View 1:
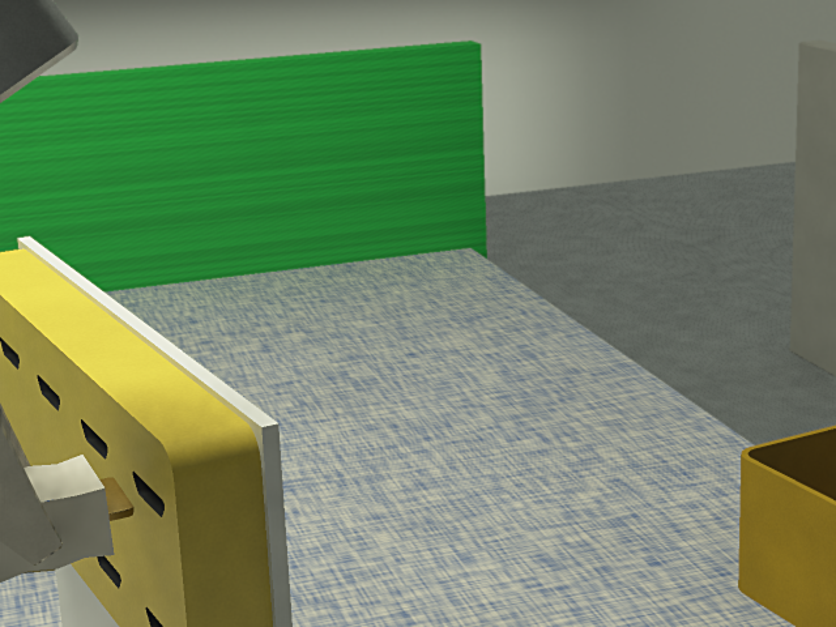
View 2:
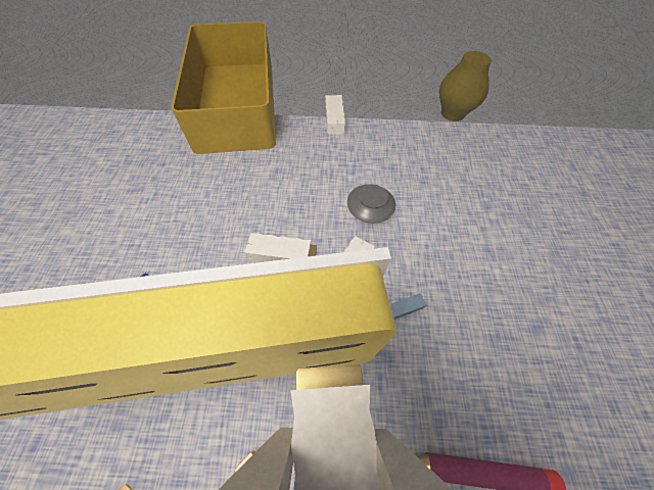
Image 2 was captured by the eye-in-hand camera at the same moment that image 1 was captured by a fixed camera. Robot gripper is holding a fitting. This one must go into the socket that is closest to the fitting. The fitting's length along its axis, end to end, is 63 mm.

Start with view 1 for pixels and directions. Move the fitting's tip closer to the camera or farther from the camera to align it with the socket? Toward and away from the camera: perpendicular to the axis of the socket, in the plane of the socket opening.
closer

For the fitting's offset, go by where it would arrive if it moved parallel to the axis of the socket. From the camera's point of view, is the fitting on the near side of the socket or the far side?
The far side.

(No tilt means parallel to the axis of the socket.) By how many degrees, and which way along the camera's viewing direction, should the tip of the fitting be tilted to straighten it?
5° away from the camera

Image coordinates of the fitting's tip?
(124, 497)

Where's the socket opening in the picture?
(148, 495)

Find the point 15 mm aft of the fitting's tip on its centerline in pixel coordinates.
(59, 512)

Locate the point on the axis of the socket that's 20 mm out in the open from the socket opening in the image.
(63, 515)

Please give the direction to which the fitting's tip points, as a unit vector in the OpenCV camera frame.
[0.91, -0.18, 0.36]

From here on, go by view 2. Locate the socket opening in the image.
(331, 349)

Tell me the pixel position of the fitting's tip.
(328, 366)

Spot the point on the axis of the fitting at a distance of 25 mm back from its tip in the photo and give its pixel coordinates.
(334, 464)

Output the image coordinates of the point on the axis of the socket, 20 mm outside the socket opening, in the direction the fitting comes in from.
(342, 420)

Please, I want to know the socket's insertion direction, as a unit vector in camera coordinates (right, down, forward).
[-0.14, -0.86, 0.50]

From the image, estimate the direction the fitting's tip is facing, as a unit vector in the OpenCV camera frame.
[-0.07, -0.88, 0.47]

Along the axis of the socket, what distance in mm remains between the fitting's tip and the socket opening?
5.2 mm

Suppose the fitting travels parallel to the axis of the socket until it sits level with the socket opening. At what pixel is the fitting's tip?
(326, 349)

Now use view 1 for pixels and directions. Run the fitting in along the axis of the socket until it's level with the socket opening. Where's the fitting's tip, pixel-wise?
(146, 492)

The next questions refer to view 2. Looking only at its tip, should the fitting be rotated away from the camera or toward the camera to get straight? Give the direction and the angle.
Away from the camera, 2°
